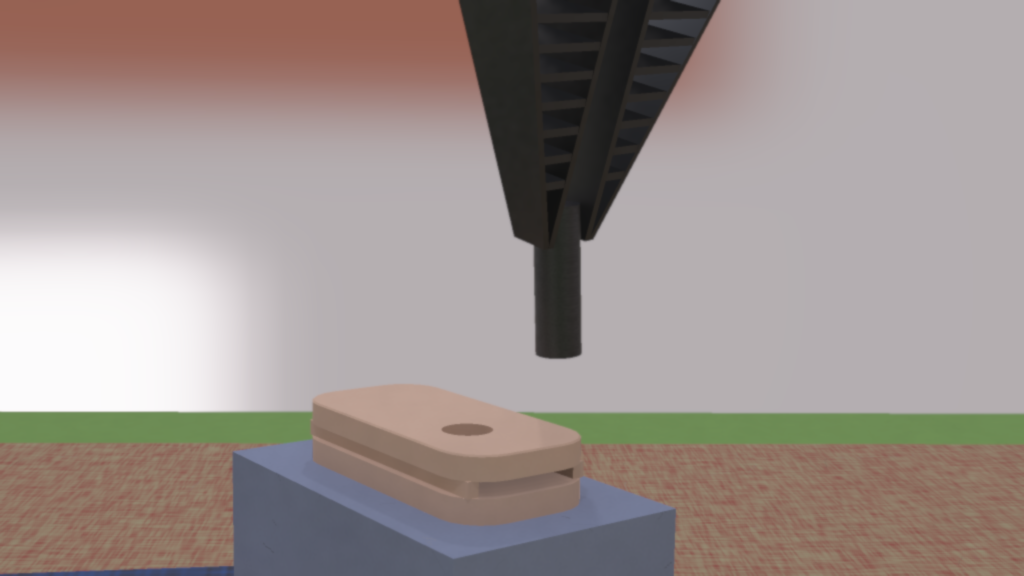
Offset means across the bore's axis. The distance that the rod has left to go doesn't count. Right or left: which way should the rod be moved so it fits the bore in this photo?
left
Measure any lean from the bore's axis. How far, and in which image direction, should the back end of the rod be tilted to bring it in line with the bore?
2° to the right
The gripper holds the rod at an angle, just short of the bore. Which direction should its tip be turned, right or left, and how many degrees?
Left, 2 degrees
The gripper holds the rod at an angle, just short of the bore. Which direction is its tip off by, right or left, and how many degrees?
Right, 2 degrees
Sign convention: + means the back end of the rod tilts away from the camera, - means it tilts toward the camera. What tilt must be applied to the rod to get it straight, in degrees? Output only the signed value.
+4
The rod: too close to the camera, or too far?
Too far
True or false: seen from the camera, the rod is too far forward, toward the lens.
False
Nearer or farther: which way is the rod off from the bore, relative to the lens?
Farther
